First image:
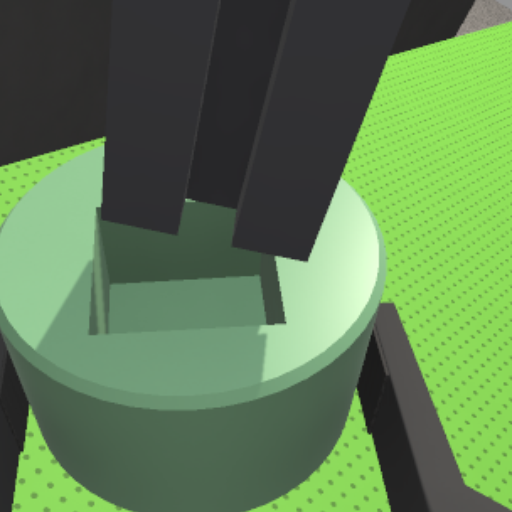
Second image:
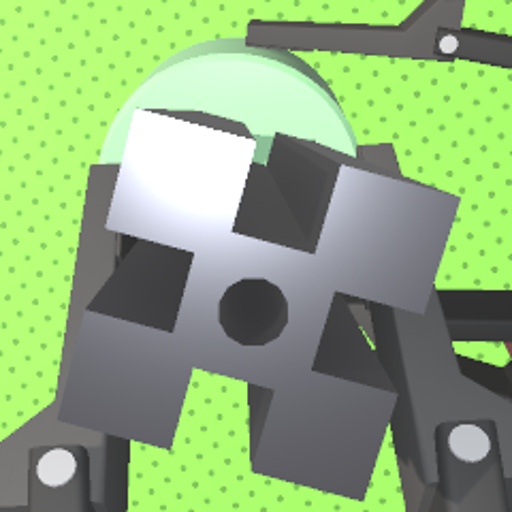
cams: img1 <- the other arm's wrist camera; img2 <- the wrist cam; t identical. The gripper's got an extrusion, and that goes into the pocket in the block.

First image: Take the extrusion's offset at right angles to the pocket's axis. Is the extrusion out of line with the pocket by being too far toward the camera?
No
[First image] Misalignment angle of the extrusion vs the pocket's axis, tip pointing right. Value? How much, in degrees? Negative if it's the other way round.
-11
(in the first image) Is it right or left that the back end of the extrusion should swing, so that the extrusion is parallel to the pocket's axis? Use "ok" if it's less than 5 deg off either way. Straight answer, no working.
Left
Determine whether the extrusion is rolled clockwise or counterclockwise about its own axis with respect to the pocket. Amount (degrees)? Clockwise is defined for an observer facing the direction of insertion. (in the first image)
Clockwise, 10 deg
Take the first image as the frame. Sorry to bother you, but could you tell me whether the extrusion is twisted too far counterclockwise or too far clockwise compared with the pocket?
Clockwise
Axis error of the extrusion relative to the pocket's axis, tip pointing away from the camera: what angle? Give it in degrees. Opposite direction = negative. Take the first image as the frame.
0
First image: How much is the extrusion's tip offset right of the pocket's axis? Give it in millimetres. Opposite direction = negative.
5.7
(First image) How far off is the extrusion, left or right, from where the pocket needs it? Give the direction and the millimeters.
5.7 mm right
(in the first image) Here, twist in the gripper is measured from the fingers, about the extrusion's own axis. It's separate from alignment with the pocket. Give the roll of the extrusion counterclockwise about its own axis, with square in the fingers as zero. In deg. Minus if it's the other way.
-19
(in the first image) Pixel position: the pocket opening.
[183, 260]
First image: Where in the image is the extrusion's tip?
[215, 177]
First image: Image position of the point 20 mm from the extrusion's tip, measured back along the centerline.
[243, 49]
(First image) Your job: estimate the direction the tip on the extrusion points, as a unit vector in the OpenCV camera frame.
[-0.13, 0.57, 0.81]
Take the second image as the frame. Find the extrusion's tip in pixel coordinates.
[243, 187]
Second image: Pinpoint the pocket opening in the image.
[248, 193]
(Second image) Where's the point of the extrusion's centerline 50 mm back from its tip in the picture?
[245, 210]
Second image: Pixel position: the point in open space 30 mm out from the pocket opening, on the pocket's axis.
[247, 229]
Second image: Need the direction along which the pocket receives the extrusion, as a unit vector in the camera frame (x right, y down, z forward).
[0.05, -0.34, 0.94]
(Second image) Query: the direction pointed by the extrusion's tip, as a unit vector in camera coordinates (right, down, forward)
[0.03, -0.17, 0.99]
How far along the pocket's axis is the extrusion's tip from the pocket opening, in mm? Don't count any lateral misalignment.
15.2 mm
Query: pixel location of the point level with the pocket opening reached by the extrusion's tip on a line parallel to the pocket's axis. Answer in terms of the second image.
[244, 171]
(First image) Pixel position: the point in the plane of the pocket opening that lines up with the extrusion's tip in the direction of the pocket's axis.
[216, 251]
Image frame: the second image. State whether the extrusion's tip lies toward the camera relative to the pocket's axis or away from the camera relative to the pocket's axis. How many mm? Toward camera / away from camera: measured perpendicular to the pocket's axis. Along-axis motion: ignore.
Toward, 5.8 mm
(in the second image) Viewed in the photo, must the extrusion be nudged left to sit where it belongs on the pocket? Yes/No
No
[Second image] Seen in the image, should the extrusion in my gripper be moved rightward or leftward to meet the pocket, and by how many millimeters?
Rightward, 1.5 mm
